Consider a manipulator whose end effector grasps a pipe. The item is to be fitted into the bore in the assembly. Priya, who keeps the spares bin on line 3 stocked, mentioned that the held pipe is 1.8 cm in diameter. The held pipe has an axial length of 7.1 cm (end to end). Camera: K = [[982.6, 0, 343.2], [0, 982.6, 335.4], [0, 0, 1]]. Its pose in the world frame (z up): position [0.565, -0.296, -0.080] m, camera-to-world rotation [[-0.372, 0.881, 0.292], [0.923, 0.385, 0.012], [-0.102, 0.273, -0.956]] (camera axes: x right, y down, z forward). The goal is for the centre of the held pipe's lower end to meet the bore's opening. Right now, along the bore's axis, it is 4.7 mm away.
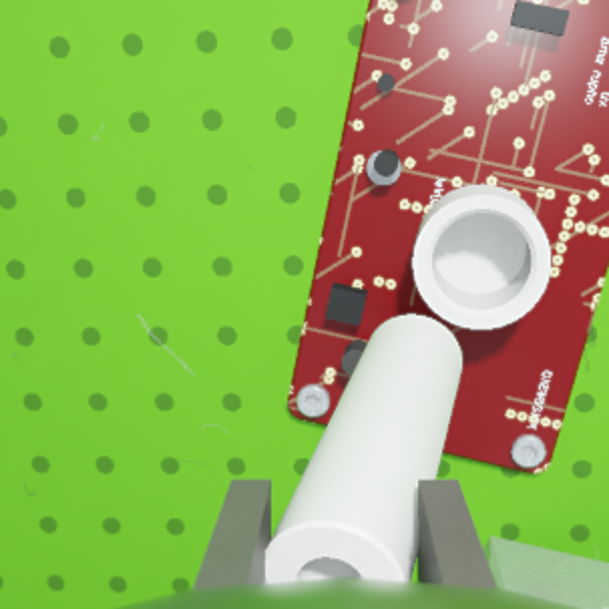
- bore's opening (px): (481, 263)
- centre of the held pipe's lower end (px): (413, 360)
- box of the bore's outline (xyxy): [432, 214, 531, 311]
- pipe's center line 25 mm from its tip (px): (392, 419)
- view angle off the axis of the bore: 11.8°
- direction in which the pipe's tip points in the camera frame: [0.20, -0.36, 0.91]
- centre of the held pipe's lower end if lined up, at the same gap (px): (482, 268)
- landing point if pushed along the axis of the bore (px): (414, 353)

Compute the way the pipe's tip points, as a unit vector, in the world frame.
[-0.13, 0.06, -0.99]

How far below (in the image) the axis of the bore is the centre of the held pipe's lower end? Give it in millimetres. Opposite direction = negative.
17.5

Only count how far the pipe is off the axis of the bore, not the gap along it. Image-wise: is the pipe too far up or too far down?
Too far down

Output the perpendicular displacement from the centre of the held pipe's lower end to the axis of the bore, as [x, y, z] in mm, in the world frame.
[-20.7, 4.5, 0.0]

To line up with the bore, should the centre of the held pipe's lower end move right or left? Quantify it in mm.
11.9 mm right

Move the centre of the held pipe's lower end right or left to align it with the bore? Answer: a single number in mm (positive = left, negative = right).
-11.9

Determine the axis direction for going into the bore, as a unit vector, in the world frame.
[0.00, 0.00, -1.00]

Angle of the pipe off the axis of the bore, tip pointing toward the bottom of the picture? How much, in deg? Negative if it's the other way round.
-5.5

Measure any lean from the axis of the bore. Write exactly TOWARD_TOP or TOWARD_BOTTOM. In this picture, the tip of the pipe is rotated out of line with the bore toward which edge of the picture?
TOWARD_TOP

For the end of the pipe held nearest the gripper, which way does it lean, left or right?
left

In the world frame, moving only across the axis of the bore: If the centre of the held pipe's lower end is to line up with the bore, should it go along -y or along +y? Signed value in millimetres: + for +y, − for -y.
4.5
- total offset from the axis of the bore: 21.2 mm
